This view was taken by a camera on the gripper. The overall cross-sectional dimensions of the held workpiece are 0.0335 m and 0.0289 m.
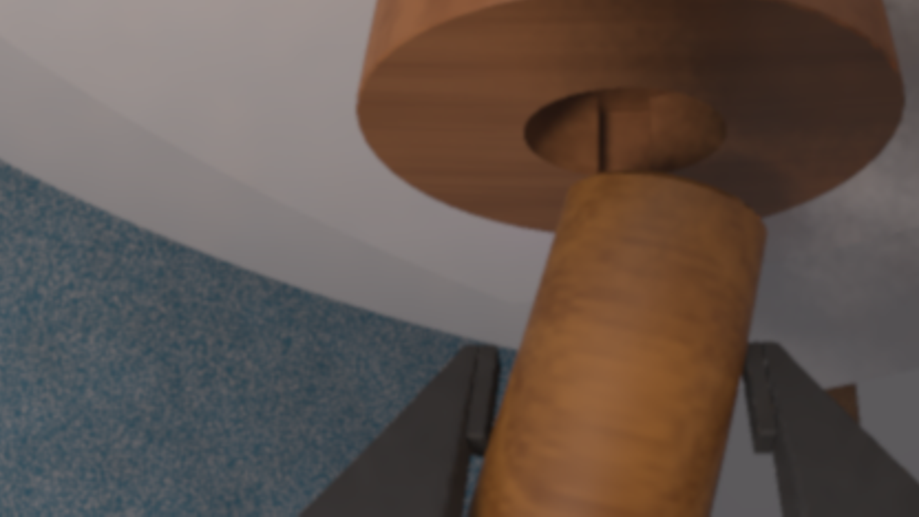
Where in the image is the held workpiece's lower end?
[667, 212]
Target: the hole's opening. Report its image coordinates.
[625, 137]
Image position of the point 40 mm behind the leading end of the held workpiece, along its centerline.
[597, 487]
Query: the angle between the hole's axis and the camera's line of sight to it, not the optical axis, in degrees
63.8°
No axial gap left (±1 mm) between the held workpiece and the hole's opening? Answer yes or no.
no
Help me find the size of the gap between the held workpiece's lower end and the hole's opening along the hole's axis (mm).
12 mm
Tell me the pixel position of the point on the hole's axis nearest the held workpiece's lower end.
[626, 213]
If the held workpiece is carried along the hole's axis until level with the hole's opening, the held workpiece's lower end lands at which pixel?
[664, 136]
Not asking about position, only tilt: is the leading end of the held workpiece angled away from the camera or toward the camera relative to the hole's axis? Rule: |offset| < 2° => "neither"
neither
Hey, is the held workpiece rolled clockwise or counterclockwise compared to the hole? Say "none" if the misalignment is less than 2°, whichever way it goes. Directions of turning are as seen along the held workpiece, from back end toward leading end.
none
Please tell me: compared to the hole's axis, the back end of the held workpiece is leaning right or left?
left
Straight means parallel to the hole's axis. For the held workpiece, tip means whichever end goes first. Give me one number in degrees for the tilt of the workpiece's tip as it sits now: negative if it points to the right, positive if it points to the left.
-14.3°
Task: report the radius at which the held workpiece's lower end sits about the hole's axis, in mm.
6 mm
